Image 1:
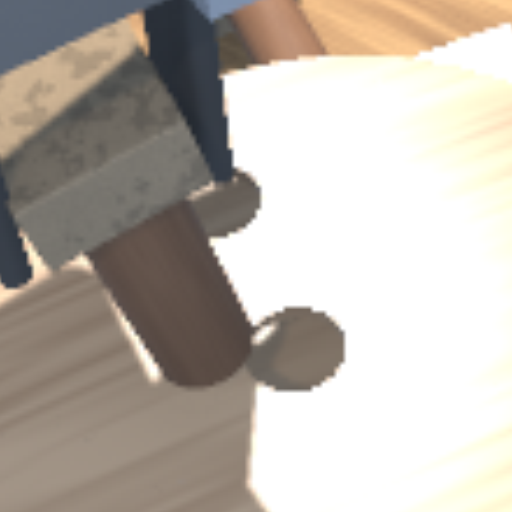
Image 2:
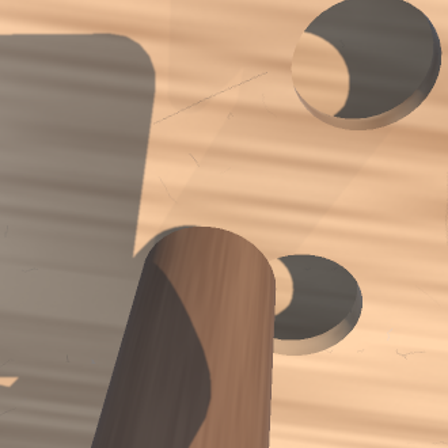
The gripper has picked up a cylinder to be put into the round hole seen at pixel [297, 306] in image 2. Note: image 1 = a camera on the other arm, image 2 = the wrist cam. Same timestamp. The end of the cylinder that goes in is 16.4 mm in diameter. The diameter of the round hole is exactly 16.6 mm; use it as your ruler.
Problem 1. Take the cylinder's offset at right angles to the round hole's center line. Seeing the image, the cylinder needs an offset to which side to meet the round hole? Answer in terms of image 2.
The right

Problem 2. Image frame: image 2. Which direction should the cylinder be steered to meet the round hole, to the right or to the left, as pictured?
It should be steered to the right.

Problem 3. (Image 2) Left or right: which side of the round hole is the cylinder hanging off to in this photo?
left

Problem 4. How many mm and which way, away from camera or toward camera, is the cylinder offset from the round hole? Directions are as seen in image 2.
9 mm toward the camera.

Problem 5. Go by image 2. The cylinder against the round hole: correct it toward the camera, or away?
away

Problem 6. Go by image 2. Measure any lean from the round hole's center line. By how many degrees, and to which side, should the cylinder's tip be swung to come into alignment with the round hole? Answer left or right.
8.8 degrees, left

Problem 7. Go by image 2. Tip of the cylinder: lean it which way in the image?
Left

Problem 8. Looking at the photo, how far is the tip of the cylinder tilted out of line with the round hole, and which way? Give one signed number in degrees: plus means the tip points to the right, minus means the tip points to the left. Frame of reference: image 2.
8.8°

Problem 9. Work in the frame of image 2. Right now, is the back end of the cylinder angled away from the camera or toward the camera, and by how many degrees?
Toward the camera, 2.7 degrees
